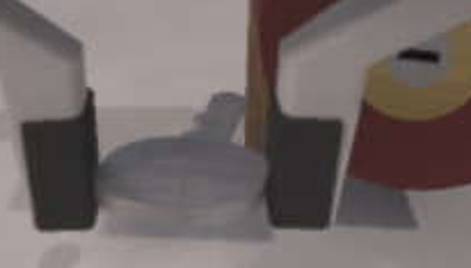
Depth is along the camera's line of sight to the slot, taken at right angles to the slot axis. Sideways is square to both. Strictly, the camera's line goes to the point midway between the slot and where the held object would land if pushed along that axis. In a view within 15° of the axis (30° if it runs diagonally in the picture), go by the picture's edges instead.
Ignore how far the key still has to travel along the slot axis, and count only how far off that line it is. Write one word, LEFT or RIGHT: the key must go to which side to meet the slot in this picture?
RIGHT
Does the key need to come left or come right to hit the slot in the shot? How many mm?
Right, 38 mm
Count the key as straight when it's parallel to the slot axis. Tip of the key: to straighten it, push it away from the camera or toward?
Toward
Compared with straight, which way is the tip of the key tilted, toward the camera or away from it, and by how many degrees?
Away from the camera, 7°
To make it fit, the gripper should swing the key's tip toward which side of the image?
Left
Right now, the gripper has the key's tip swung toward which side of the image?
Right
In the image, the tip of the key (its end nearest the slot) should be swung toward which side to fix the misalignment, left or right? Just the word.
left
